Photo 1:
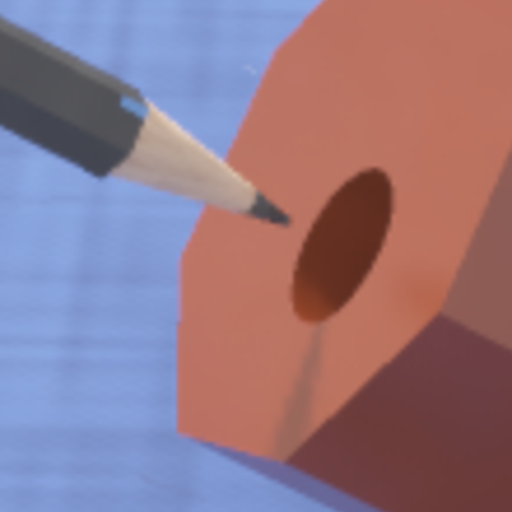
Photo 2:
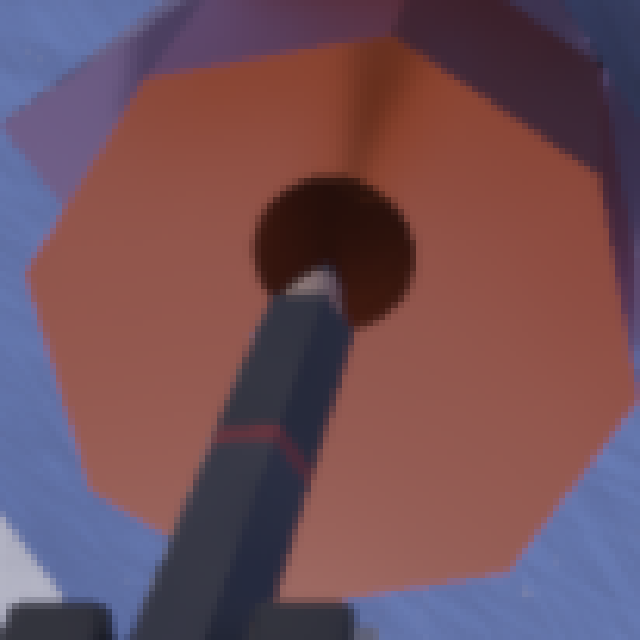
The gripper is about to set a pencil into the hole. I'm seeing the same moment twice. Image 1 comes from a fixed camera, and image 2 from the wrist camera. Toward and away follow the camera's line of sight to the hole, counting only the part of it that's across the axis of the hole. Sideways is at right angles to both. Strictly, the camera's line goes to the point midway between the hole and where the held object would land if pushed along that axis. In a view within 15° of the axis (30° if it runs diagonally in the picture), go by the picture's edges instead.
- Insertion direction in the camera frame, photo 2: [0.00, -0.45, 0.89]
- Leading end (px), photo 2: (327, 269)
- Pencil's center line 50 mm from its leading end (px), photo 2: (254, 474)
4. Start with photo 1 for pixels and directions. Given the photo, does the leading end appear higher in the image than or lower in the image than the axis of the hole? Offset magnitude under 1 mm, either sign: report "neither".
neither
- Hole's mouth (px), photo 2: (334, 254)
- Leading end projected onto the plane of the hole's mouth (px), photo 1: (341, 250)
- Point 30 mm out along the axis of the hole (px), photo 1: (77, 107)
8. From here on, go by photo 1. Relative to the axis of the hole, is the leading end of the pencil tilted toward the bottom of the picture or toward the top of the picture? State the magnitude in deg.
0 deg
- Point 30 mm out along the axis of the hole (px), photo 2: (297, 361)
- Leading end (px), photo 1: (288, 222)
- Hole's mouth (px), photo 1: (342, 245)
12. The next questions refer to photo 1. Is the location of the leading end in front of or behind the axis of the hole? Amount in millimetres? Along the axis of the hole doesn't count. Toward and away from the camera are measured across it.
0 mm
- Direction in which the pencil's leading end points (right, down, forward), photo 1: [0.79, 0.46, 0.39]
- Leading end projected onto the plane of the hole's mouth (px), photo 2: (334, 249)
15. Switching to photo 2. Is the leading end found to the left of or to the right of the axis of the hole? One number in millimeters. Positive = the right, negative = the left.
0
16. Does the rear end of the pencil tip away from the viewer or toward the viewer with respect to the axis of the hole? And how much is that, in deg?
0 deg
